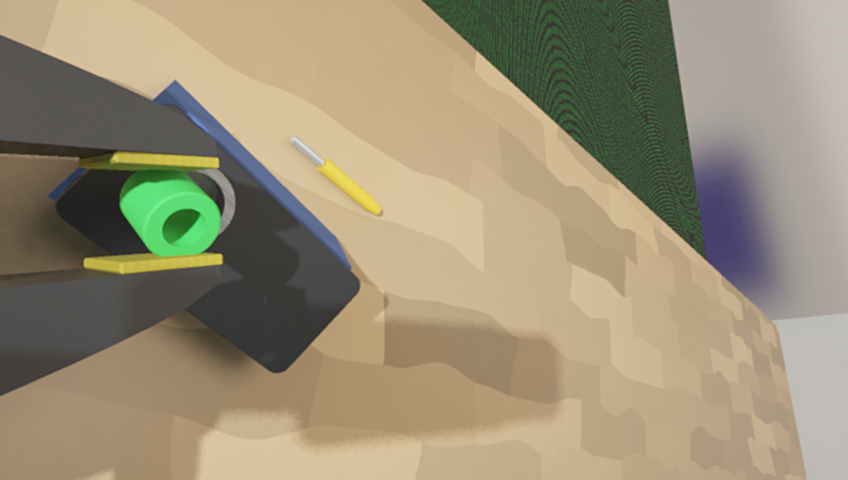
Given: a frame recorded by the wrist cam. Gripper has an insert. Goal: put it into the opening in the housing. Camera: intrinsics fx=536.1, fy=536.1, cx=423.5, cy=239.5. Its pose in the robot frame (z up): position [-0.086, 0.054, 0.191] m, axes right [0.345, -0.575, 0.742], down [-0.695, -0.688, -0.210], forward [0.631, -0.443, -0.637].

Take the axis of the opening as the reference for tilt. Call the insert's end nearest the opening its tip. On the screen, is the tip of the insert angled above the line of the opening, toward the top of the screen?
Yes
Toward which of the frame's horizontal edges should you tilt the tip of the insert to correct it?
Toward the bottom edge
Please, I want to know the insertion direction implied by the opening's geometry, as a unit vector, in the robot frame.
[0.54, 0.03, -0.84]
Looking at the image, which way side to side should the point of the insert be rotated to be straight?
Right
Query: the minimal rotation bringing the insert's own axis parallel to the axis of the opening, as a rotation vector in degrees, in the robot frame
[-19, -1, -12]
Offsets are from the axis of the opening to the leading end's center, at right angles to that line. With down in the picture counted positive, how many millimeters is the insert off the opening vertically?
-4.1 mm
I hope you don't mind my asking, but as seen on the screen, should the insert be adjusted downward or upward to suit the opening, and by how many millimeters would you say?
Downward, 4.1 mm
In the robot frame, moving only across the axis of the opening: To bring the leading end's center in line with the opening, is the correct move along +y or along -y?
-y
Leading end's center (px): (158, 197)
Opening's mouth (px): (191, 202)
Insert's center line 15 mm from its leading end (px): (182, 225)
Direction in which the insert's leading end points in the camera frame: [-0.65, -0.45, 0.61]
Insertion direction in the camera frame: [-0.45, -0.22, 0.86]
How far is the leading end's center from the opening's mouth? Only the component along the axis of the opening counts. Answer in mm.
Hard to tell when looking along the axis: probably 3 to 19 mm. A look from the side would settle it.
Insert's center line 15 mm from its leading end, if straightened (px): (160, 208)
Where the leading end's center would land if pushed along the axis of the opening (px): (157, 189)
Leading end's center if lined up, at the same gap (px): (195, 212)
